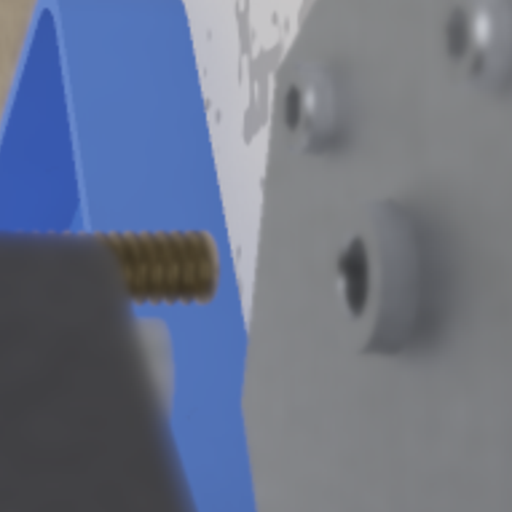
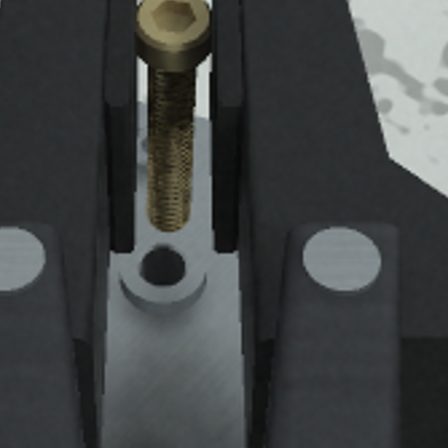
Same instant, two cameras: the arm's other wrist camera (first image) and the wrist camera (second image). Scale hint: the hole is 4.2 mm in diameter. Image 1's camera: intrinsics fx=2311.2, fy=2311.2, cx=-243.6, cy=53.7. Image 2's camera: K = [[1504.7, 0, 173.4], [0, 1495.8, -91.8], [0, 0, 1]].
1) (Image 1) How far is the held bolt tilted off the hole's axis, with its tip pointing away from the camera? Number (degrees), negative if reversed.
+2.9
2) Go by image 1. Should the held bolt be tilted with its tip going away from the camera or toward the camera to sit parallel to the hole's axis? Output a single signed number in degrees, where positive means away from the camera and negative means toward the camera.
-2.9
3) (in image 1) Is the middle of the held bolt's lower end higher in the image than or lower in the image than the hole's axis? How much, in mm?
higher, 0.3 mm
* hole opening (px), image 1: [352, 276]
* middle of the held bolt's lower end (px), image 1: [207, 267]
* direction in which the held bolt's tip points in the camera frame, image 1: [0.99, 0.00, 0.15]
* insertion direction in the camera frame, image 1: [1.00, 0.03, 0.09]
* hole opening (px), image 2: [163, 265]
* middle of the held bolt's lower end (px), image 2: [168, 214]
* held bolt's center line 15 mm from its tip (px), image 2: [171, 116]
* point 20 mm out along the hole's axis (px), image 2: [163, 129]
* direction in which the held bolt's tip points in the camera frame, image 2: [-0.02, 0.69, 0.72]
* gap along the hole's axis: 7.9 mm
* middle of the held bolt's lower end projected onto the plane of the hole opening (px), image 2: [168, 265]
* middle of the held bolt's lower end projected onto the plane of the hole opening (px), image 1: [355, 270]
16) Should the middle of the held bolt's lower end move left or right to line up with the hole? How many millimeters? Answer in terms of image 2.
left, 0.5 mm
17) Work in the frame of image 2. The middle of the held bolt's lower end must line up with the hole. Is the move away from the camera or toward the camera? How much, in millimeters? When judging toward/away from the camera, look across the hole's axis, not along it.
0.0 mm
